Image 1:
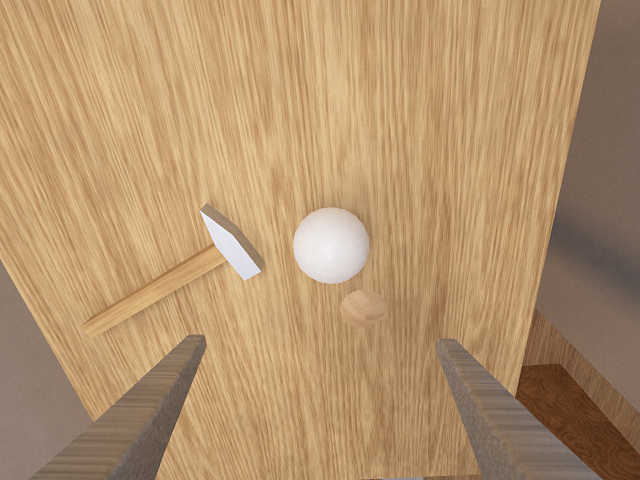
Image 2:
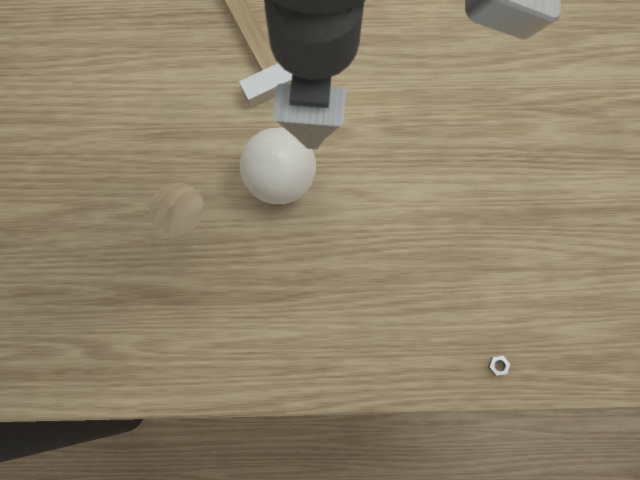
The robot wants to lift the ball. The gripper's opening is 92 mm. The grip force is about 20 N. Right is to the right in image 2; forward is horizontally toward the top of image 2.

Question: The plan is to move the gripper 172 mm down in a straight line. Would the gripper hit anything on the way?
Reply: No.
